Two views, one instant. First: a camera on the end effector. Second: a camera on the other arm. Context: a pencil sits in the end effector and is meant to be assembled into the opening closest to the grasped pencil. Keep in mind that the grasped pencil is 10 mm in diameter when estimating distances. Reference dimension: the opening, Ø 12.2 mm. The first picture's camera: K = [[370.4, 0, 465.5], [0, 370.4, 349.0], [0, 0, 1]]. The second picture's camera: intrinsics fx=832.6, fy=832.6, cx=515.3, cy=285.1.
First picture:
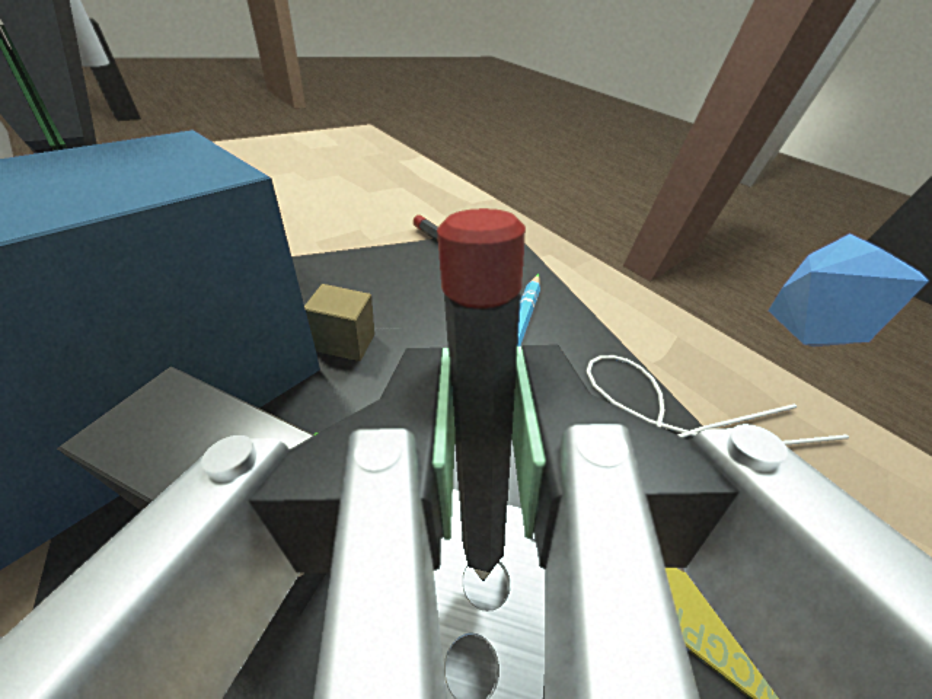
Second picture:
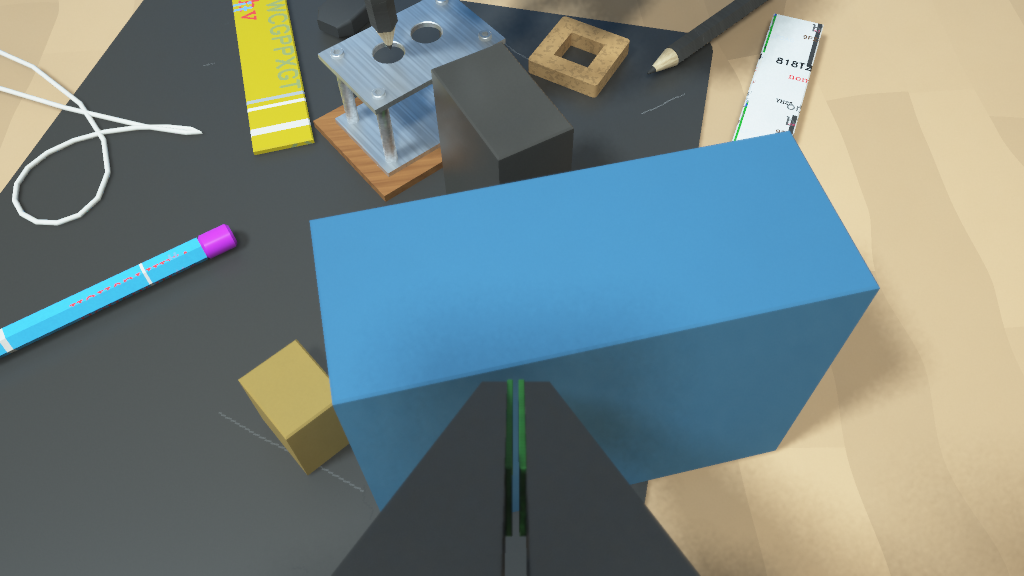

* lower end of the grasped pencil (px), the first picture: (483, 579)
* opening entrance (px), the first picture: (486, 581)
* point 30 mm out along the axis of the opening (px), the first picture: (509, 546)
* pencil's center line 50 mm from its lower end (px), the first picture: (482, 455)
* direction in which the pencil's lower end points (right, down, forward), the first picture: [0.03, 0.81, 0.59]
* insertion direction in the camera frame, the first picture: [-0.12, 0.69, 0.72]
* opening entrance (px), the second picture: (388, 52)
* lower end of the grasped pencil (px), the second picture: (390, 48)
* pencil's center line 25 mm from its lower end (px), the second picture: (380, 4)
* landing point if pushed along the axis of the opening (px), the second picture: (391, 53)
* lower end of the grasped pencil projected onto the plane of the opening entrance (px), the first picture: (481, 581)
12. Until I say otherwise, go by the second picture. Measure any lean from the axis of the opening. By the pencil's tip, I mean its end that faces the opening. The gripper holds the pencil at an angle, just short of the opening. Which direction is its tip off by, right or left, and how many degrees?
Right, 2 degrees
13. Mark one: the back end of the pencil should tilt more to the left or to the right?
right
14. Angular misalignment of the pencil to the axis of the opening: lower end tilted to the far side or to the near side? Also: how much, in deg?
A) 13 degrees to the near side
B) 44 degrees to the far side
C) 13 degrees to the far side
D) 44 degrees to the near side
C
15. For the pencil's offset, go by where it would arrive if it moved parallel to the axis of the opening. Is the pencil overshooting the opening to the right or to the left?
right
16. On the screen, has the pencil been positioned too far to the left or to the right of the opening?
It has been positioned too far to the right.
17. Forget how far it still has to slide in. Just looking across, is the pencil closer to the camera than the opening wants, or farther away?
closer
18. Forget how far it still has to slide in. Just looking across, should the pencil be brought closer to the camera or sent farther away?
farther away
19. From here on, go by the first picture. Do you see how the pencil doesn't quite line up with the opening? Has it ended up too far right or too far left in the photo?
It's ended up too far left.
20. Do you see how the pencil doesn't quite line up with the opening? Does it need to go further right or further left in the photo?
It needs to go further right.
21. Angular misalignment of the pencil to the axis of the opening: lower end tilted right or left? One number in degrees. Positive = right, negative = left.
8
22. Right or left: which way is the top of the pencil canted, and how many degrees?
Left, 8 degrees
